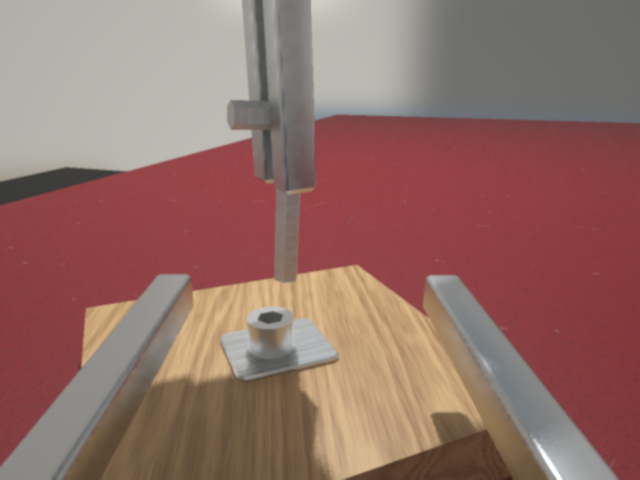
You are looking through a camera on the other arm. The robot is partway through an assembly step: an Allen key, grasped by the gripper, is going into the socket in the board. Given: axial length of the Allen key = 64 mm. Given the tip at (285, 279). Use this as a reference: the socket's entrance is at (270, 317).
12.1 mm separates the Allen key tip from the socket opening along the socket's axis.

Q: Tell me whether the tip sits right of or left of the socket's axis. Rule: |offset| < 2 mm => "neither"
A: Right
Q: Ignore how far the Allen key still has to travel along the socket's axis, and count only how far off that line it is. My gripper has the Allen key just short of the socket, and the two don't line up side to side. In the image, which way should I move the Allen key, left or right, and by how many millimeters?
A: Left, 6.0 mm
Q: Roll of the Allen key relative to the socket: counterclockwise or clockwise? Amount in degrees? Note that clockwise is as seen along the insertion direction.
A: Counterclockwise, 4°
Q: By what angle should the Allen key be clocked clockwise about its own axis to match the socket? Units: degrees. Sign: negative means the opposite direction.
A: 4
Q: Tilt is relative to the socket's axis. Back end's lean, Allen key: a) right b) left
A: a
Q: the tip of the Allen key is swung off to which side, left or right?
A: left
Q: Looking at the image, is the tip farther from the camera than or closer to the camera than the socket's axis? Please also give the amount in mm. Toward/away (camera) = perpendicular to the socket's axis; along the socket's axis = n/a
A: Farther, 6.8 mm
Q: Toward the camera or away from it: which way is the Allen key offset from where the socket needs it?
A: Away
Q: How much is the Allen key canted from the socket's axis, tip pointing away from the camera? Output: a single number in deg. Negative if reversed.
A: -1
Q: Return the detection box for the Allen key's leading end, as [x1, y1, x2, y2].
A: [275, 275, 295, 283]
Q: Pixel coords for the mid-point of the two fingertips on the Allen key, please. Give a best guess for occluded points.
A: (284, 185)
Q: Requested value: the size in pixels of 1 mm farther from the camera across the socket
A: 1.3
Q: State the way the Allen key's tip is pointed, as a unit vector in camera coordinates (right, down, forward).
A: [-0.05, 0.95, 0.30]
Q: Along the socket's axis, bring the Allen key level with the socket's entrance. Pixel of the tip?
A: (286, 308)
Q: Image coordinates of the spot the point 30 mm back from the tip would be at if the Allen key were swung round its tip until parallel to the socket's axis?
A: (284, 201)
